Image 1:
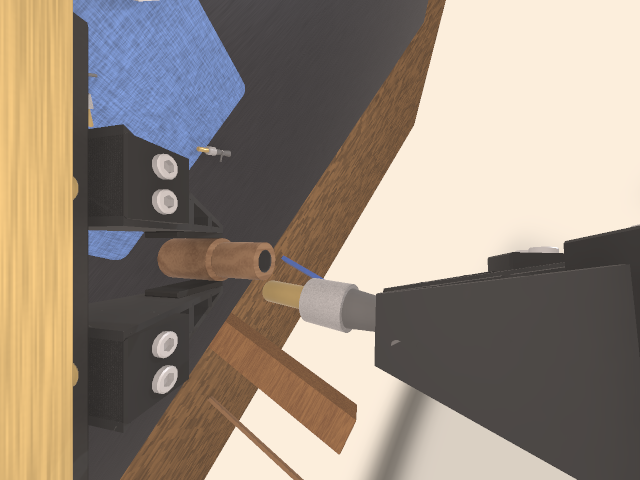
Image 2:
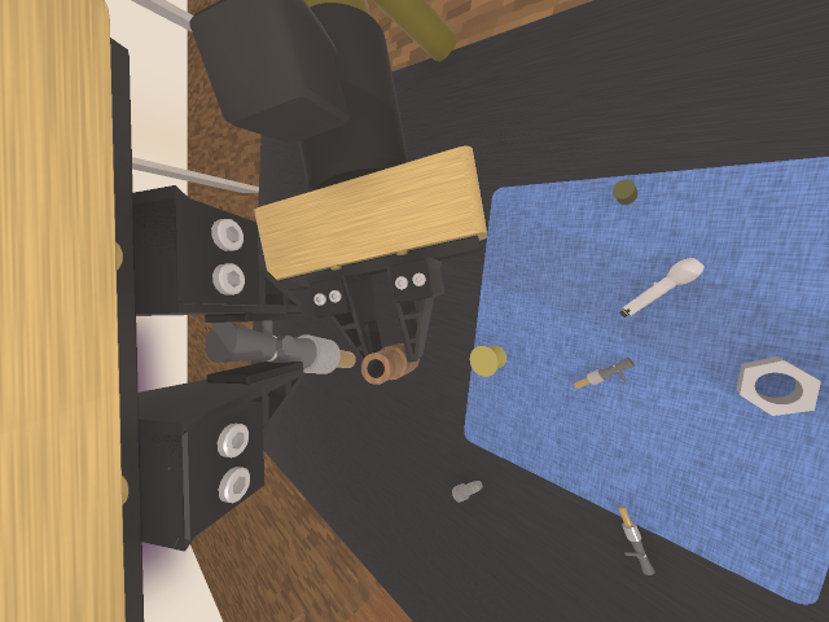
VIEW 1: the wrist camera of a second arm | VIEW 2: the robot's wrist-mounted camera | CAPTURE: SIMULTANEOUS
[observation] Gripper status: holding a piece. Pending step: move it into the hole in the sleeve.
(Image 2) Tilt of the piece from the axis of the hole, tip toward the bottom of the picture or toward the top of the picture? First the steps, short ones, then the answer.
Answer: Tip at (349, 360)
50 mm back along its center line: (256, 346)
If it were straight, that would be at (264, 381)
The difference has a component of 36.6 px toward the top of the picture
At about 3.65 px/mm, that's 36.6 / 3.65 = 10.0 mm
Its rear end leans asin(10.0 / 50) = 12° that way, so its tip points toward the bottom of the picture
=> down
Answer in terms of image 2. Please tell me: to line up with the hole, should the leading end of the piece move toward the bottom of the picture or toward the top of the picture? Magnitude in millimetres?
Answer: 6.6 mm down
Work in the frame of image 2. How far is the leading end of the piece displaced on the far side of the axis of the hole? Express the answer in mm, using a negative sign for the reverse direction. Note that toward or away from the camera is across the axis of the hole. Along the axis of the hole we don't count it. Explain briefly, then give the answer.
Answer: Image 2: tip at (349, 360), hole at (375, 368)
Image 1: tip at (269, 290), hole at (265, 261)
Let g be the gap along the axis, d the offset away from image 2's camera, and s the offset downward in image 2
s ≈ -6.6 mm
In image 2 it looks 9.1 mm out along the axis: 0.4 g + 0.91 d + 0.06 s = 9.1
In image 1 it looks 1.8 mm out along the axis: 0.83 g + 0.14 d + 0.54 s = 1.8
Solving: g = 5.1 mm, d = 8.2 mm
=> +8.2
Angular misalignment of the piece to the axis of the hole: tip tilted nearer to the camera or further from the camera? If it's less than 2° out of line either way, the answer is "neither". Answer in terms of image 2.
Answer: neither
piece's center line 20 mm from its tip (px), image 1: (319, 301)
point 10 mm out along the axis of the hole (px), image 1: (289, 262)
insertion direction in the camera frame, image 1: [-0.93, 0.00, 0.36]
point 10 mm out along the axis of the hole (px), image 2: (366, 372)
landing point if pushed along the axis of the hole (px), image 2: (355, 358)
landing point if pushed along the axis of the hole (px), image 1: (256, 289)
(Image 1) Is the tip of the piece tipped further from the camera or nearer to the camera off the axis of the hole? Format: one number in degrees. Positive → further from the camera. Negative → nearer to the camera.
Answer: +11
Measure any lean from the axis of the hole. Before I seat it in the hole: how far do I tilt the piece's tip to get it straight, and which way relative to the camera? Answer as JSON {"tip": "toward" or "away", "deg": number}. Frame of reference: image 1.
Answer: {"tip": "toward", "deg": 11}
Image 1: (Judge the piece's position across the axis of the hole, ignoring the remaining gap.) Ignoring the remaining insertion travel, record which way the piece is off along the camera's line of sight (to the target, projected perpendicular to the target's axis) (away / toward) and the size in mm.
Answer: Toward, 3.8 mm
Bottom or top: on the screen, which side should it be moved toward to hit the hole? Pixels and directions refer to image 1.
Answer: top
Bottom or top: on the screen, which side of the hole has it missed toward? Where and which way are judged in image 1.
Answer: bottom
